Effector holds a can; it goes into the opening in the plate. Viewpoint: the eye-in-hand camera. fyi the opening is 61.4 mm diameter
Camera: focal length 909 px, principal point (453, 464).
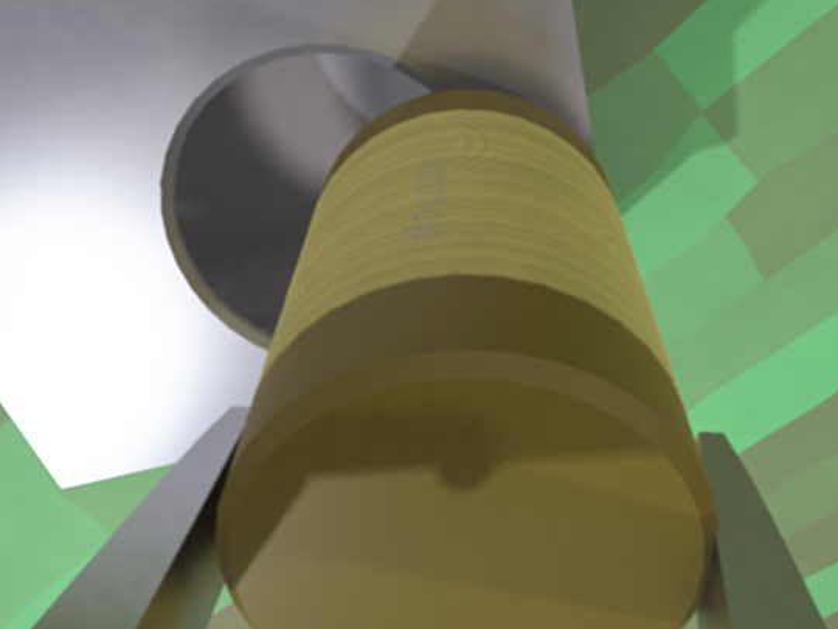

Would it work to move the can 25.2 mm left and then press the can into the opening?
Not yet. Swing the can's rear end 2° right, pivoting on its leading end. Then make that move, and guide it straight in.

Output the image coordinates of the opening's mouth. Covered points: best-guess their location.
(334, 225)

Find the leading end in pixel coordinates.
(465, 241)

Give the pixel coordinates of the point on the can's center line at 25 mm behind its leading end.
(465, 303)

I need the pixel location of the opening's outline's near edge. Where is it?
(331, 57)

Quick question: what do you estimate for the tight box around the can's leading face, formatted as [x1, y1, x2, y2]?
[327, 98, 605, 360]

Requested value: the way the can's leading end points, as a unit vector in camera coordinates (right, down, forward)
[0.01, -0.62, 0.79]

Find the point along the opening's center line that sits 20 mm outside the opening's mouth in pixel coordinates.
(326, 275)

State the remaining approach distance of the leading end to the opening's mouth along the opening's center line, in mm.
2.5 mm

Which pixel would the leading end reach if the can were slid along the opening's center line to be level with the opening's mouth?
(465, 236)

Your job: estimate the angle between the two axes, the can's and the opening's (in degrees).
3
